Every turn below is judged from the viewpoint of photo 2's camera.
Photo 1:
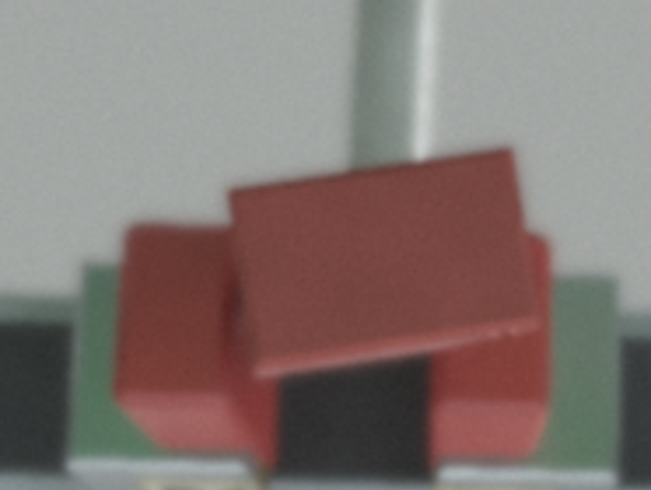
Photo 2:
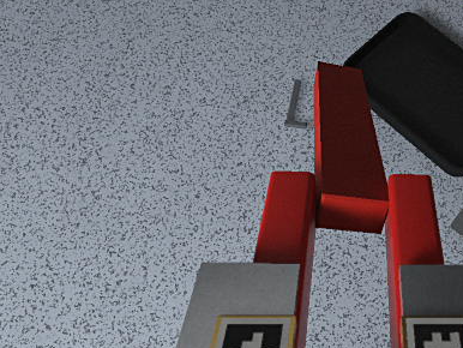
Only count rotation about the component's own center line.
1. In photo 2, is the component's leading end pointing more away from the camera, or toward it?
Away
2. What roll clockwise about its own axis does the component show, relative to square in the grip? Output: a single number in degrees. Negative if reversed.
+11
